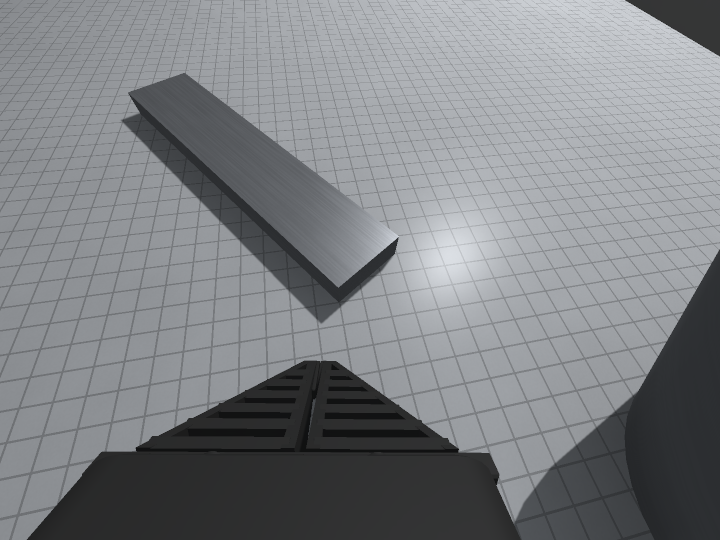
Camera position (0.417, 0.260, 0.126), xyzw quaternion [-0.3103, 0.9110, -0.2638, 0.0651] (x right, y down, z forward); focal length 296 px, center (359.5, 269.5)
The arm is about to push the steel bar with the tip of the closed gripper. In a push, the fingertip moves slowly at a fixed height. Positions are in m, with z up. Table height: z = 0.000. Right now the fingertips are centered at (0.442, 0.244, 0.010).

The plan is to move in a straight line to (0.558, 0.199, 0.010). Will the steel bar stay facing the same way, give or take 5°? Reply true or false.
true

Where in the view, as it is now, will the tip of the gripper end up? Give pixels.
(215, 170)

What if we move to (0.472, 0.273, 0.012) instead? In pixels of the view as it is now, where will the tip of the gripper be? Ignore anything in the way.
(204, 376)

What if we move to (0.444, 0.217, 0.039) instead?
(363, 276)

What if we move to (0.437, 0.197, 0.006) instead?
(396, 290)
